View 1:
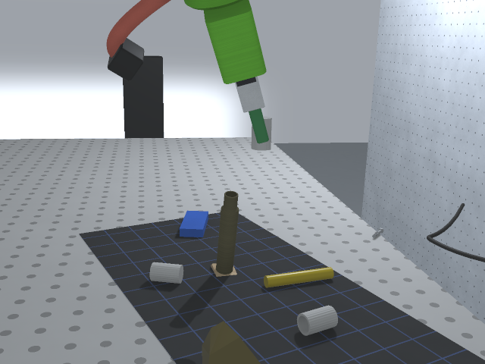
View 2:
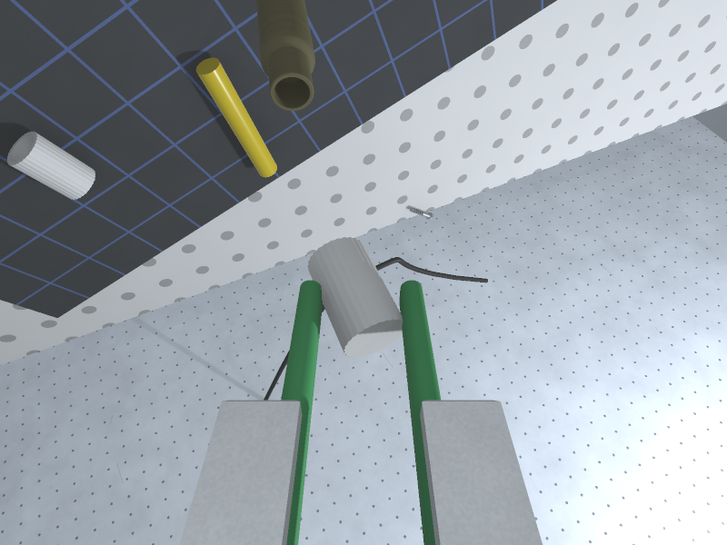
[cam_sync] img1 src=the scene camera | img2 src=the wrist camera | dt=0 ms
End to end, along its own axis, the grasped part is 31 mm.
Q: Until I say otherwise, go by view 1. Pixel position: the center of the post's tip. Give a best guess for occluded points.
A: (231, 194)
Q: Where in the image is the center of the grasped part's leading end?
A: (261, 148)
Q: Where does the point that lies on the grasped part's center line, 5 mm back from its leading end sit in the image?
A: (261, 143)
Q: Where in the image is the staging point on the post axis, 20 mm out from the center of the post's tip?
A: (232, 177)
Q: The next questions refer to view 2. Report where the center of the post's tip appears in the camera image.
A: (292, 93)
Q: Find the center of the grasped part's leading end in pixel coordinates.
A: (336, 258)
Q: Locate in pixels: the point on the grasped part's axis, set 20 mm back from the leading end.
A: (360, 307)
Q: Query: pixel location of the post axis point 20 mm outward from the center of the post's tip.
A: (297, 134)
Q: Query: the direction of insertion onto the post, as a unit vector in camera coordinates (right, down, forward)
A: [-0.16, -0.84, 0.52]
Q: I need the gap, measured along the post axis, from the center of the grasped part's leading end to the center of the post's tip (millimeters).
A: 49.5 mm
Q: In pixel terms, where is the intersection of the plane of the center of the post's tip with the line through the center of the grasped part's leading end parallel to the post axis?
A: (319, 151)
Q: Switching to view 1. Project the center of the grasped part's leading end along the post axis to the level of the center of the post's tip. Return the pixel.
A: (256, 191)
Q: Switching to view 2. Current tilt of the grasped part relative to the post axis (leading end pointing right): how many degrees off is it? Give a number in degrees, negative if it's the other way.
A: -14
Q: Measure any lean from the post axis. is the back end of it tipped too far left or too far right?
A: right
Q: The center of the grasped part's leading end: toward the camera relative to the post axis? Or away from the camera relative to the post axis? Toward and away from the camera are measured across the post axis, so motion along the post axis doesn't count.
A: away
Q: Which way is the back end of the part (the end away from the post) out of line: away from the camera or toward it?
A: Toward it
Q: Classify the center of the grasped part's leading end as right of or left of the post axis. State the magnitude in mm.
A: right, 6.6 mm
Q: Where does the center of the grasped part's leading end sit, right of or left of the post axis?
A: right
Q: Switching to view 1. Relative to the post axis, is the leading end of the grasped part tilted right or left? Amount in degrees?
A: right, 5°
